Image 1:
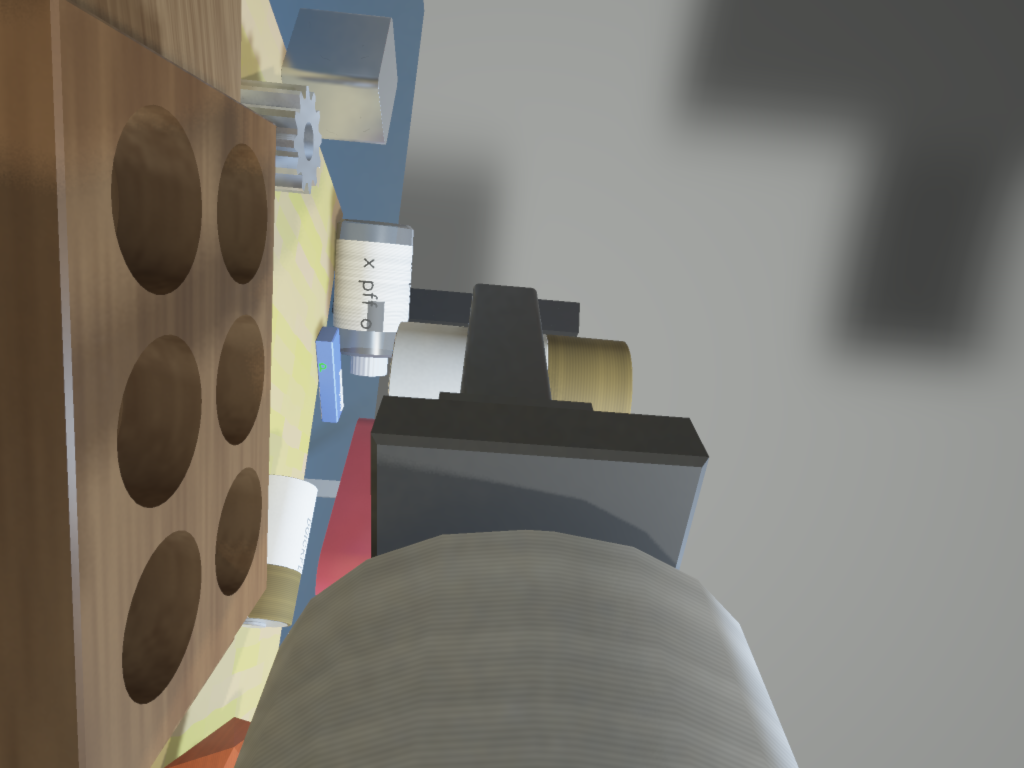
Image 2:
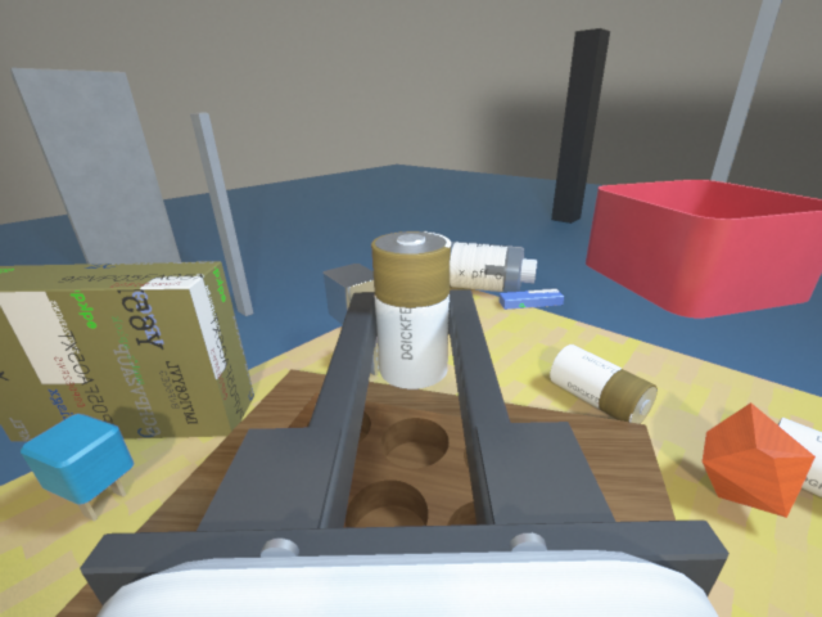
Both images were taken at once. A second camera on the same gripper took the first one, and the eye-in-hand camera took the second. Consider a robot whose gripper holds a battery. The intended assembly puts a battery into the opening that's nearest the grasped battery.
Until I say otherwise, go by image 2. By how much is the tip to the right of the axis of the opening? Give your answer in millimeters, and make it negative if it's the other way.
0.3

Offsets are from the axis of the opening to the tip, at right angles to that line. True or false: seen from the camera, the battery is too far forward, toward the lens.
False

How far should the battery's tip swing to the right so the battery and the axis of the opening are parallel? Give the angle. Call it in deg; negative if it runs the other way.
0

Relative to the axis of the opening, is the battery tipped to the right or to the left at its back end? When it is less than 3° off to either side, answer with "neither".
neither
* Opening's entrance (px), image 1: x=242, y=379
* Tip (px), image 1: x=395, y=379
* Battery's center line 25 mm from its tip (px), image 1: x=508, y=389
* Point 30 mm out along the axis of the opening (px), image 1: x=386, y=391
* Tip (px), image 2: x=413, y=368
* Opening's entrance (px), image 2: x=415, y=441
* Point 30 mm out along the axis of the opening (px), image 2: x=413, y=380
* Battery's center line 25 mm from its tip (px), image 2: x=412, y=310
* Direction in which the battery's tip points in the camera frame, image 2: [0.01, 0.90, 0.45]
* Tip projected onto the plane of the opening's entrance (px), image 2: x=415, y=430
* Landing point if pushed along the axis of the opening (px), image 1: x=252, y=368
